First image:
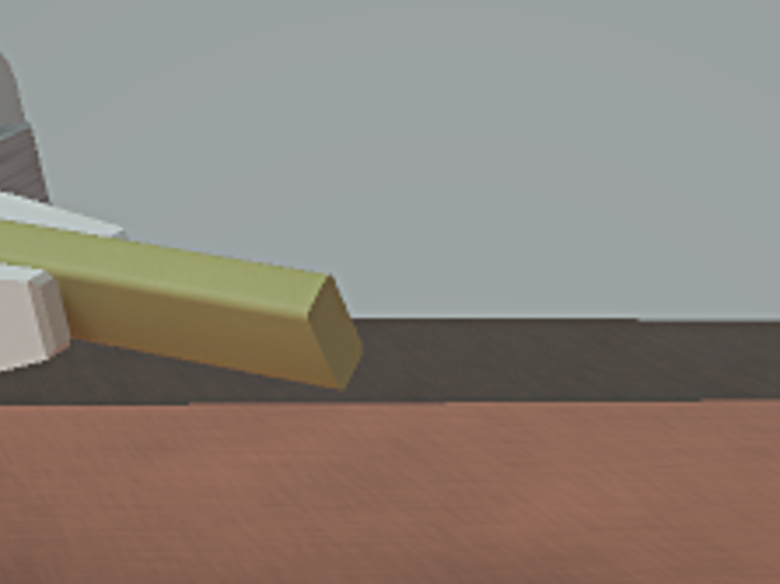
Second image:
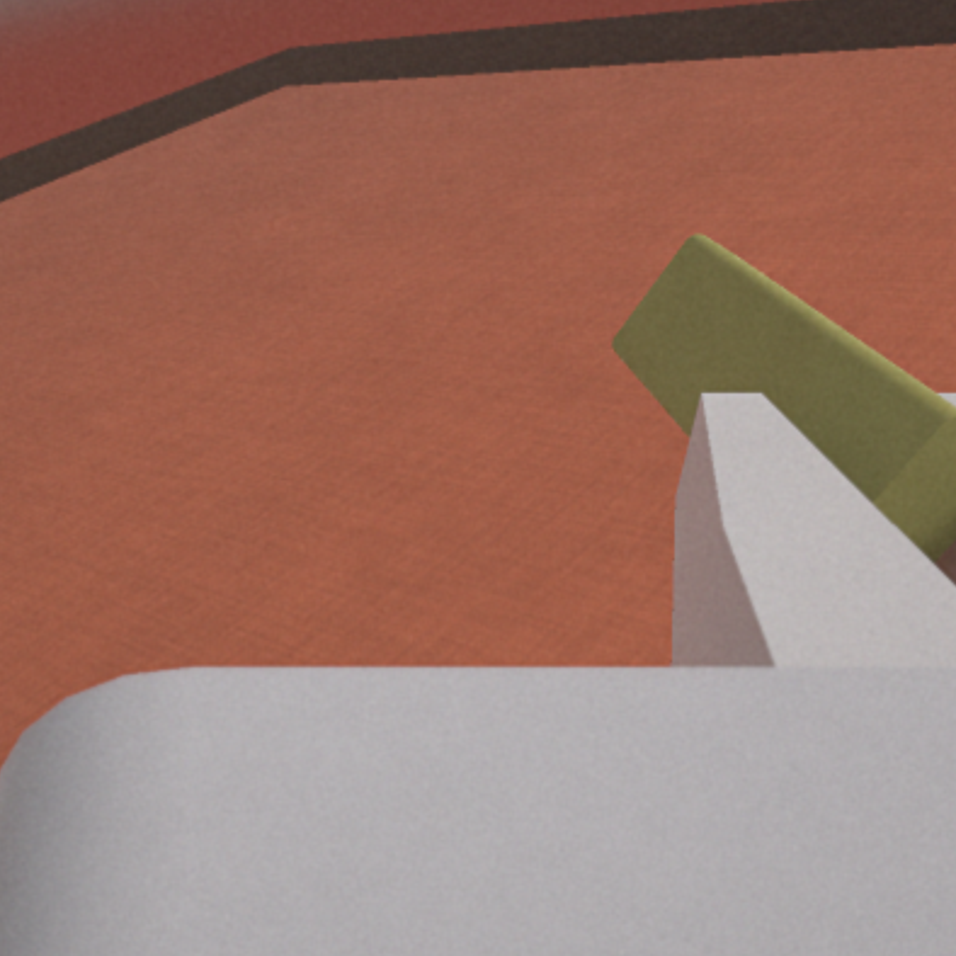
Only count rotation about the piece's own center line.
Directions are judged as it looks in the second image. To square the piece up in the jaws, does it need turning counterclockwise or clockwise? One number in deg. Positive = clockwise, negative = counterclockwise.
-30
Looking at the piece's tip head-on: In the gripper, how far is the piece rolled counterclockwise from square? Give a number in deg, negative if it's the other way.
30
